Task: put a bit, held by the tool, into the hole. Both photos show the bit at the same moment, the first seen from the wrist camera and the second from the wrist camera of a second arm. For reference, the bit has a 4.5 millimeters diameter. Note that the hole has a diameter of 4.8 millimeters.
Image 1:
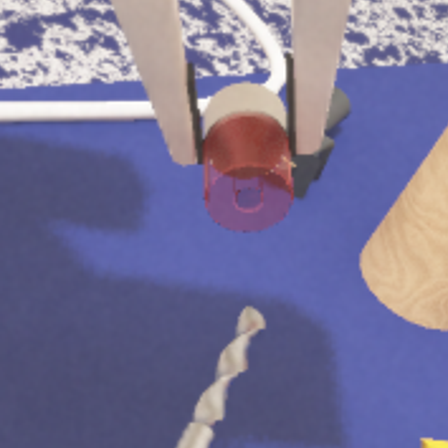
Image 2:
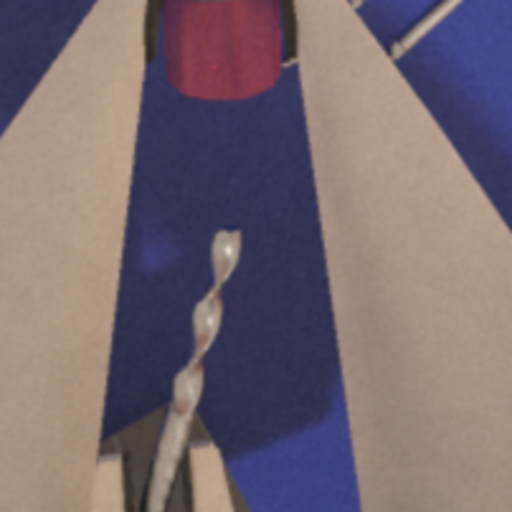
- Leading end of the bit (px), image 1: (255, 316)
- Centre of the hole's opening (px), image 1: (248, 200)
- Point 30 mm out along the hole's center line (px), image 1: (255, 326)
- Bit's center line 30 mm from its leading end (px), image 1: (198, 436)
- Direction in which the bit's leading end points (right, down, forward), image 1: [0.32, -0.66, 0.68]
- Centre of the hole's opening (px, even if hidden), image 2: (224, 75)
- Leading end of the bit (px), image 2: (230, 228)
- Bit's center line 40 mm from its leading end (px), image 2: (163, 472)
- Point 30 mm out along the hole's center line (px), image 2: (231, 254)
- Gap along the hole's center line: 26.5 mm
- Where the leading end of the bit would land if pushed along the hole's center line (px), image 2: (224, 70)
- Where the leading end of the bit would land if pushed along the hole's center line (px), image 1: (249, 206)
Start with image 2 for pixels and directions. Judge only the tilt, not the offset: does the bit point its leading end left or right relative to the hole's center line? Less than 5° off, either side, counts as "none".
Right
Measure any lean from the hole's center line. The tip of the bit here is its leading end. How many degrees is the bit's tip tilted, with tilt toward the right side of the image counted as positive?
17.2°
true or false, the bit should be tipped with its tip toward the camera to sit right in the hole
true
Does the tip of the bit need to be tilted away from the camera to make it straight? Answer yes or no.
no
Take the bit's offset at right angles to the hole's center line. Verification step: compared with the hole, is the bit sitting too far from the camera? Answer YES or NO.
YES
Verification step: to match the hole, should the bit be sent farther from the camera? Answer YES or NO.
NO
